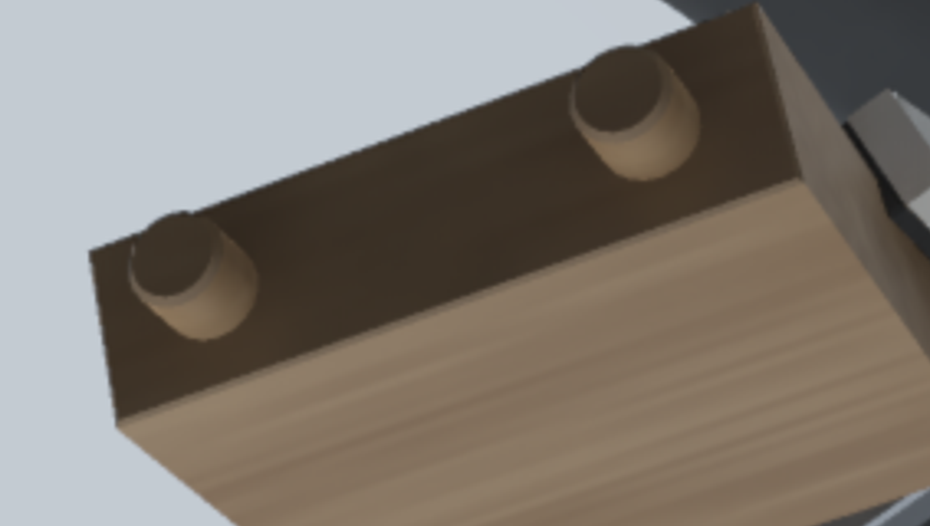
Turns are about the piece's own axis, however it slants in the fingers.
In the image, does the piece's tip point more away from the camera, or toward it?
toward
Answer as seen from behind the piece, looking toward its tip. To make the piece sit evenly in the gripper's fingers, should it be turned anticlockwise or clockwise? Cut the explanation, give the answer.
clockwise
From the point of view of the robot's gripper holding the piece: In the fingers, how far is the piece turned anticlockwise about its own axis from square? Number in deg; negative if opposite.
17
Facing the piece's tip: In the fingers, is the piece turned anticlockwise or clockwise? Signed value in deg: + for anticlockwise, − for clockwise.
-17
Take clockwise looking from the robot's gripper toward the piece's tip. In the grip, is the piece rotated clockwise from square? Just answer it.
no
